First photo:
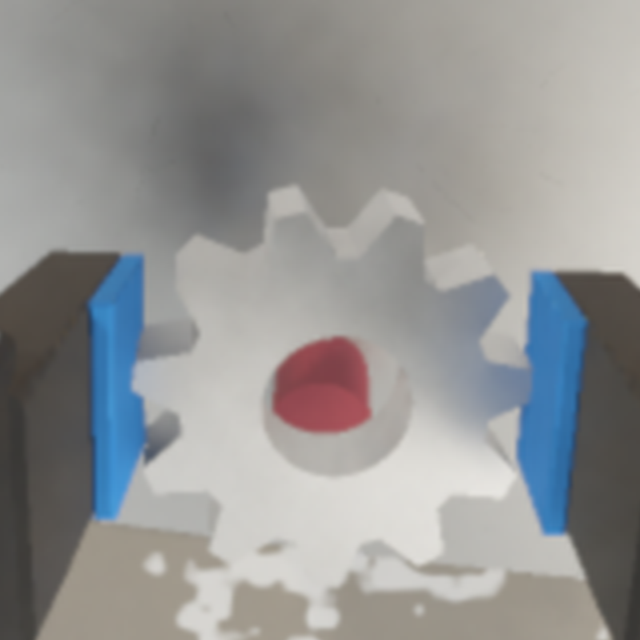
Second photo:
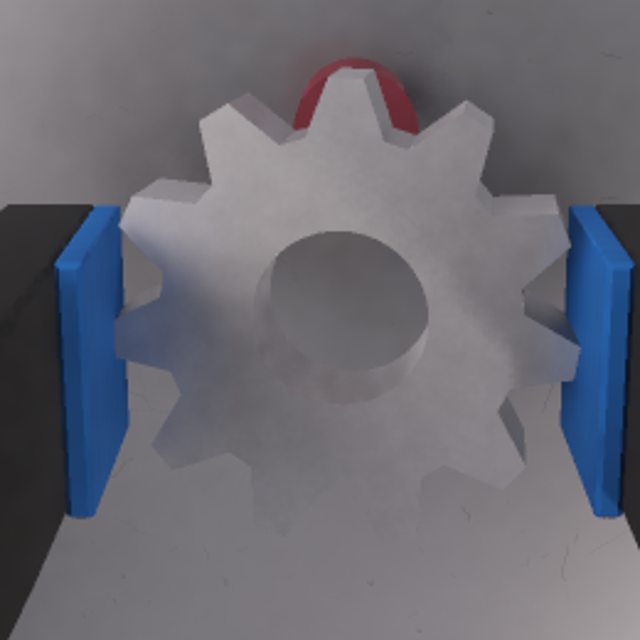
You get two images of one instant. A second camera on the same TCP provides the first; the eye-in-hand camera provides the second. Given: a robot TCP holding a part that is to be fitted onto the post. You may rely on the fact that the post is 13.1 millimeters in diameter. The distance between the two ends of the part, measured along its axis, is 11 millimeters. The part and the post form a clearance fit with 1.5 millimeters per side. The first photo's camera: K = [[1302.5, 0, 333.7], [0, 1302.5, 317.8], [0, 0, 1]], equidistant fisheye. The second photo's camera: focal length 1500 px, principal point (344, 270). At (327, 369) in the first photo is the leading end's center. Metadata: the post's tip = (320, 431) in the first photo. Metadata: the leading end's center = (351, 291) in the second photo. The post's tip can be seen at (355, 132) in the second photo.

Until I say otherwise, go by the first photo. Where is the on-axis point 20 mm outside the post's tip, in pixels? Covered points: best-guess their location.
(318, 503)

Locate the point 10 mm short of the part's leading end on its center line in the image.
(336, 403)

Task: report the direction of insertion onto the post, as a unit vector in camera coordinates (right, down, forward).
[0.00, -0.33, 0.95]

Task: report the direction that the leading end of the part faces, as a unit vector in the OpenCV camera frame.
[-0.10, -0.33, 0.94]

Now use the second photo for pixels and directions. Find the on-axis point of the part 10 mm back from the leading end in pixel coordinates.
(341, 315)

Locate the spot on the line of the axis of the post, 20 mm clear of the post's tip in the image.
(357, 156)

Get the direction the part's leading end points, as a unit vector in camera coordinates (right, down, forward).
[0.10, -0.20, 0.97]

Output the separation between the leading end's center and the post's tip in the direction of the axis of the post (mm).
14.1

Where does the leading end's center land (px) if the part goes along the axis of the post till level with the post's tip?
(351, 263)

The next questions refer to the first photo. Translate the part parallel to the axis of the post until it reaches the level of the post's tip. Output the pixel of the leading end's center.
(328, 328)

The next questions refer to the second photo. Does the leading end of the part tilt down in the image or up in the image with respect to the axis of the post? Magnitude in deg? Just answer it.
0°

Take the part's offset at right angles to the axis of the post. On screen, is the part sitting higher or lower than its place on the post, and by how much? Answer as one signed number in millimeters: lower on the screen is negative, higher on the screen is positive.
-13.9 mm

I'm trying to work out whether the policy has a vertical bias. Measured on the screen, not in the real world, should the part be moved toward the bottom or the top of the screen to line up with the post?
Top

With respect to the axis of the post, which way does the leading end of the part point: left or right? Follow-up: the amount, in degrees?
6° right
